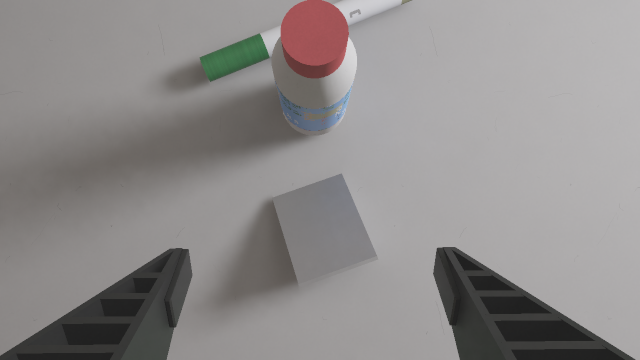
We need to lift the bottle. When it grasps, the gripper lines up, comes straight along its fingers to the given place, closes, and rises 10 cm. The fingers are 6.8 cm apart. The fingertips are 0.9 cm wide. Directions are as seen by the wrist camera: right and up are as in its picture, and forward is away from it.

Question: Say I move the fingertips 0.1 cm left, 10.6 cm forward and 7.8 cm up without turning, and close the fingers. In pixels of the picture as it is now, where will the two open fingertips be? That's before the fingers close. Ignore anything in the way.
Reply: (243, 67) and (383, 67)

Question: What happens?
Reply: It's held firmly, and lifts cleanly.

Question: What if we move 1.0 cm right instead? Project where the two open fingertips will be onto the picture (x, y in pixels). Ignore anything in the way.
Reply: (227, 262) and (470, 260)

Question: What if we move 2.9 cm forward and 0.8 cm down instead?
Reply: (213, 270) and (415, 269)

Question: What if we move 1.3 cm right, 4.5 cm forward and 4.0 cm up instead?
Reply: (256, 132) and (441, 132)

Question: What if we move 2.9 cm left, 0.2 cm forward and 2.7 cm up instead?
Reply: (88, 164) and (329, 163)

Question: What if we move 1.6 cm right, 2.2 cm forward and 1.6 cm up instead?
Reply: (258, 202) and (469, 201)

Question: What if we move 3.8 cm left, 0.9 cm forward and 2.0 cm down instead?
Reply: (70, 325) and (301, 324)
